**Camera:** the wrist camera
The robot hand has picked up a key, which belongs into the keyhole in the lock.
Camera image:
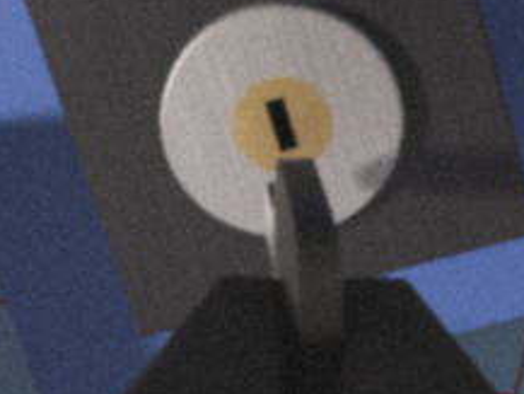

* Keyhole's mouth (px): [281, 124]
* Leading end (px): [274, 200]
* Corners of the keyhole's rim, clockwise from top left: [264, 101], [283, 96], [299, 147], [280, 152]
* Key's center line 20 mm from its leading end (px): [288, 263]
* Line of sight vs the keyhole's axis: 21 degrees
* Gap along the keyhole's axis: 8.2 mm
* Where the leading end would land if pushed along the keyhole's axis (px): [277, 173]
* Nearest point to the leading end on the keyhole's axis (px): [279, 149]
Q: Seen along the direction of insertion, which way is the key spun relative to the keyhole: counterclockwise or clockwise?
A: It's spun clockwise.
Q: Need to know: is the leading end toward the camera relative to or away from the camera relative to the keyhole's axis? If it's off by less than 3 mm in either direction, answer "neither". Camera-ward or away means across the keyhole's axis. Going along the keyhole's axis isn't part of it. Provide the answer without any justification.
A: Away
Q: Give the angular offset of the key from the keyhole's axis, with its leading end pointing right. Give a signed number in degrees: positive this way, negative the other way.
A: -5
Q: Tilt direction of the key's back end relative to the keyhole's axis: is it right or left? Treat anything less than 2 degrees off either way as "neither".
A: Right
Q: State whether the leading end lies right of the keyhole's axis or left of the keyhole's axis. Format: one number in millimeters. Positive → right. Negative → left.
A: -0.1
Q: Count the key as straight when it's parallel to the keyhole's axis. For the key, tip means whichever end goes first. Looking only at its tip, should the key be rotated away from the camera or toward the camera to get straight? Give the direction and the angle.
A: Toward the camera, 6°
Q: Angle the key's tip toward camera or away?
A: toward
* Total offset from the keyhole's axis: 6.5 mm
